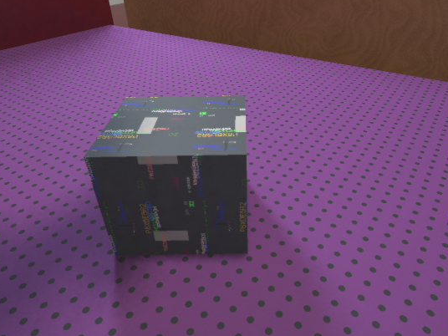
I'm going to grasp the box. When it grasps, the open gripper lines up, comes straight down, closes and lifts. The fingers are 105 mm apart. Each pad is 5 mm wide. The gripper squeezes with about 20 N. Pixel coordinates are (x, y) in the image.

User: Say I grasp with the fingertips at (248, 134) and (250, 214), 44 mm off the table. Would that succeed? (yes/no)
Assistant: yes
